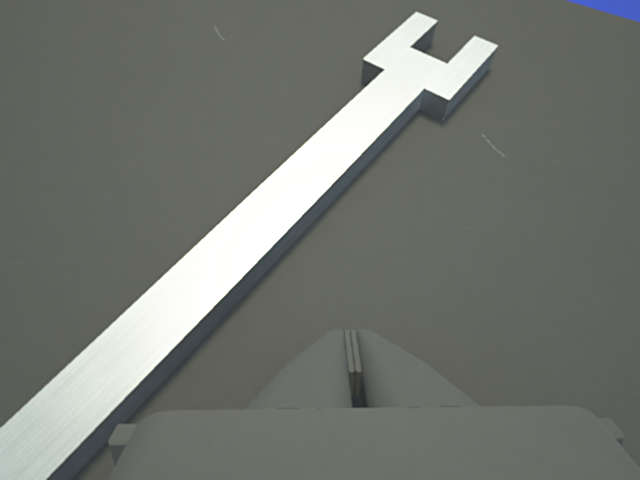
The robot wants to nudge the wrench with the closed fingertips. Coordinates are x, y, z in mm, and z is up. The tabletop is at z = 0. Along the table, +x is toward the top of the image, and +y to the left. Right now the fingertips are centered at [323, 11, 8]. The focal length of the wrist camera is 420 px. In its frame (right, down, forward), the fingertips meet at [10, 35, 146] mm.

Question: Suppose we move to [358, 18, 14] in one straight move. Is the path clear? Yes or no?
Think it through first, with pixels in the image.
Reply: Path of the gripper's tip: [349, 341] to [328, 246]
Height above the table: 8 mm to 14 mm
Nothing is in the way.
Answer: Yes

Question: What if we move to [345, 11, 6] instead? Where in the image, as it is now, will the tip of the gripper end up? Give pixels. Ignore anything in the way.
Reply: [347, 286]

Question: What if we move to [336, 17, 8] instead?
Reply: [331, 307]
